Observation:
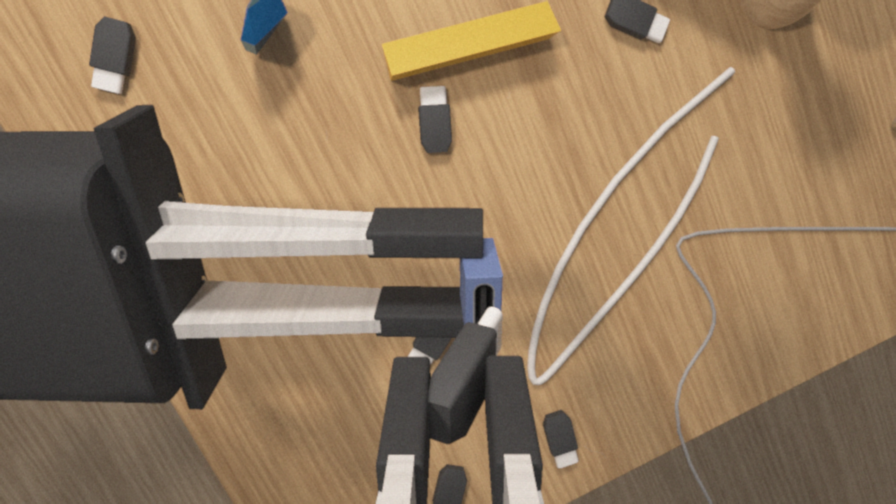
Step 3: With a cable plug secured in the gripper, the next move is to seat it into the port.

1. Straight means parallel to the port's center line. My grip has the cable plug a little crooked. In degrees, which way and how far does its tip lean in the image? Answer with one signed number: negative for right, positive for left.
-26°
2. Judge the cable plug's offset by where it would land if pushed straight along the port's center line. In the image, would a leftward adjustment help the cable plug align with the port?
Yes
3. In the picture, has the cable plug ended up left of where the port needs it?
No
